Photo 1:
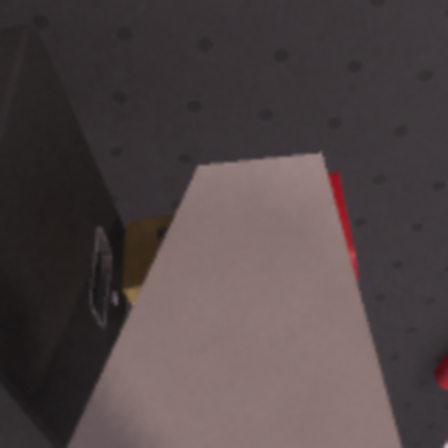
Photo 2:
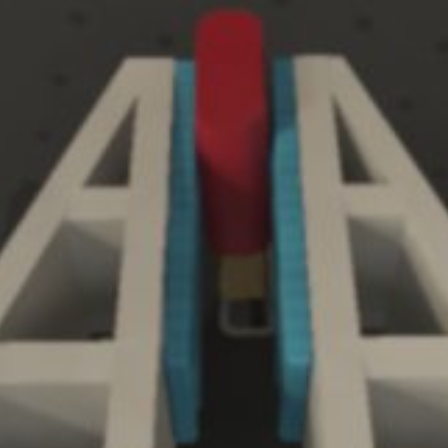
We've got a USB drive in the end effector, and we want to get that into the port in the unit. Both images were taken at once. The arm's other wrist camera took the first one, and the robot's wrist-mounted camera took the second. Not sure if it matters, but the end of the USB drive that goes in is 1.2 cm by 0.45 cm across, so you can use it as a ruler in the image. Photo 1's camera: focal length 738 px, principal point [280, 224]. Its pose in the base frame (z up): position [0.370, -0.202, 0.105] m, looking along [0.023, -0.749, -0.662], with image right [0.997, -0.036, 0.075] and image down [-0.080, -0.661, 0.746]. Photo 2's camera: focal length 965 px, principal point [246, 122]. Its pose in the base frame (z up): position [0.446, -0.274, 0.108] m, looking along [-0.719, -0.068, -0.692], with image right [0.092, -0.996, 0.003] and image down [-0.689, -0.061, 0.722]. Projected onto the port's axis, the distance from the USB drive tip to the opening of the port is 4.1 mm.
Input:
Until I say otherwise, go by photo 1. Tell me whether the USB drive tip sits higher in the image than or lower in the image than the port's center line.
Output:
Higher
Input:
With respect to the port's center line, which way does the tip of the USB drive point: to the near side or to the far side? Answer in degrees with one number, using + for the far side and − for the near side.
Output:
1.3
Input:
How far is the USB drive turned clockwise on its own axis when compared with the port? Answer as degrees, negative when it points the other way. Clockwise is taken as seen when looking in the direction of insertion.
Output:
-0.8
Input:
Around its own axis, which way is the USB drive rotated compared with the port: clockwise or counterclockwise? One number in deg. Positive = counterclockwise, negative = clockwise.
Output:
0.8
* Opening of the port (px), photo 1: [101, 276]
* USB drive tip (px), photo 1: [128, 264]
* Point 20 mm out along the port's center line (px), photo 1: [241, 256]
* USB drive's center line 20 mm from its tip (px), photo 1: [268, 238]
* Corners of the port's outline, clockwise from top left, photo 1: [99, 230], [110, 253], [103, 324], [91, 302]
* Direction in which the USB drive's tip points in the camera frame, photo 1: [-0.98, 0.18, 0.07]
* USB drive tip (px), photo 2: [243, 258]
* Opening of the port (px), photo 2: [249, 283]
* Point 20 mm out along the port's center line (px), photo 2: [250, 177]
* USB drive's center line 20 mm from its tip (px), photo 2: [235, 144]
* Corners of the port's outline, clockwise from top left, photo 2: [229, 242], [269, 242], [271, 327], [228, 328]
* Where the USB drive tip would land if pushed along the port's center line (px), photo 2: [243, 277]
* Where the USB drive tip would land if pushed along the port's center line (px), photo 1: [100, 268]
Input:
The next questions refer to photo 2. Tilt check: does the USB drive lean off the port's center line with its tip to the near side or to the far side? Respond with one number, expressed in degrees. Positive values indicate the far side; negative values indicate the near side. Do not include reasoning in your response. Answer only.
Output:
-0.9
